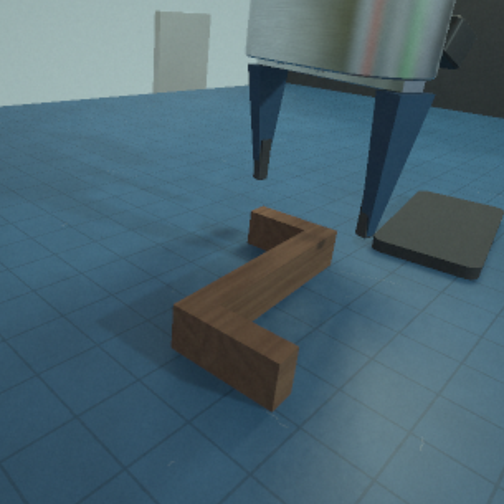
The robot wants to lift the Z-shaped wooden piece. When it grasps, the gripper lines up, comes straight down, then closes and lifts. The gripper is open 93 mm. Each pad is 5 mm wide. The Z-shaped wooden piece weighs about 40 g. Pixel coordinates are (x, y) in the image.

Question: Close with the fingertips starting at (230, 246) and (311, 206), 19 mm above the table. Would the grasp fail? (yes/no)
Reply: no
